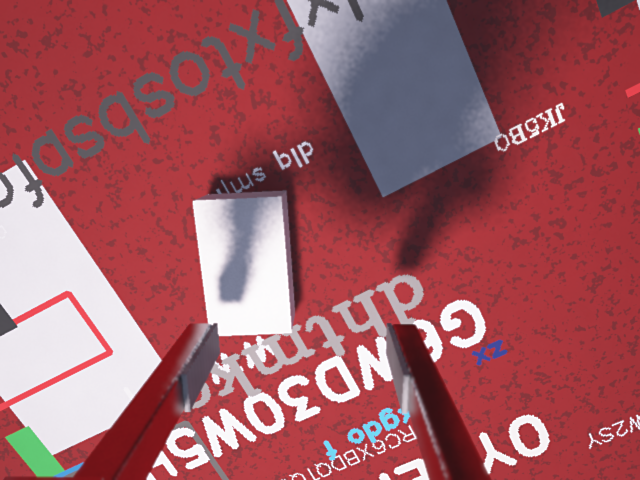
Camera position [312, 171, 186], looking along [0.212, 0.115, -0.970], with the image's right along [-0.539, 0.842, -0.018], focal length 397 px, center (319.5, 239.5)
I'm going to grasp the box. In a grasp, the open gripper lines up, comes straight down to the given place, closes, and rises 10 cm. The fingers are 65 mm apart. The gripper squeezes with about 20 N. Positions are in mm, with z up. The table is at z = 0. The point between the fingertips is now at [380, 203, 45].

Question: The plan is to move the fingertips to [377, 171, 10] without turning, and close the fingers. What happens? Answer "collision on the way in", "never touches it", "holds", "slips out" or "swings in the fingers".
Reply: holds

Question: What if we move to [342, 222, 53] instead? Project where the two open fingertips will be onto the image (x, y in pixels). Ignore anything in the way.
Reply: [311, 293] and [494, 293]
